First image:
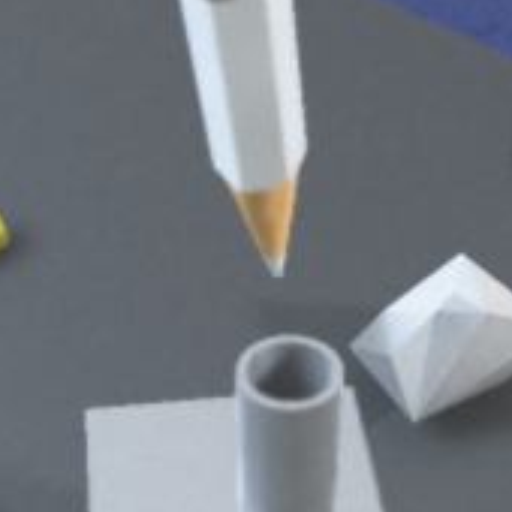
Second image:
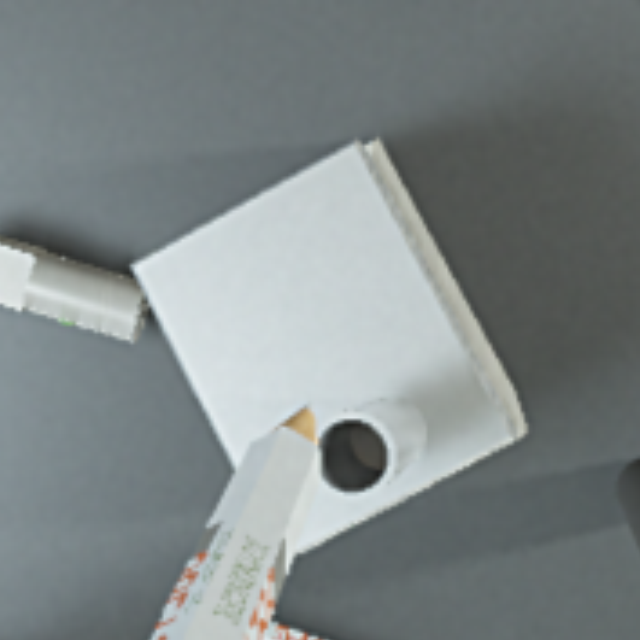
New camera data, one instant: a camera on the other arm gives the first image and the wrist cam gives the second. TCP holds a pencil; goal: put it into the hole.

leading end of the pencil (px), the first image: [277, 274]
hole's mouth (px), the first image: [289, 371]
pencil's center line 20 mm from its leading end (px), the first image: [262, 176]
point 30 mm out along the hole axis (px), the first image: [294, 180]
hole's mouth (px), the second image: [351, 456]
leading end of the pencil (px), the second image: [310, 405]
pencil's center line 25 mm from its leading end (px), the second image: [283, 467]
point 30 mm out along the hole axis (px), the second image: [321, 474]
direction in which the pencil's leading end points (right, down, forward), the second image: [-0.02, -0.24, 0.97]
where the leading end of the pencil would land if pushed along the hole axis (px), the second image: [319, 403]
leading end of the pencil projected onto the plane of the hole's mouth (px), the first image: [276, 324]
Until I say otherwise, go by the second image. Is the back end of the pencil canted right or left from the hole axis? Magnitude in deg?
0°
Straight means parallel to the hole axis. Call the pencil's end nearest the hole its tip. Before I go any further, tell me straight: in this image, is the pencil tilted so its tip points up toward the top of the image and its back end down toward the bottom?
Yes
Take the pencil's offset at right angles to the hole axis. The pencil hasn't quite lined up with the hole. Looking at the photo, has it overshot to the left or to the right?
It has overshot to the left.
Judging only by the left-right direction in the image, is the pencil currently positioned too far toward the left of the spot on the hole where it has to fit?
Yes
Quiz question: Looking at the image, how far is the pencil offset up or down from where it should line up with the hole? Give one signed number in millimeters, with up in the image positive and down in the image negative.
+8.3 mm
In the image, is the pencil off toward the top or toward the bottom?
Top
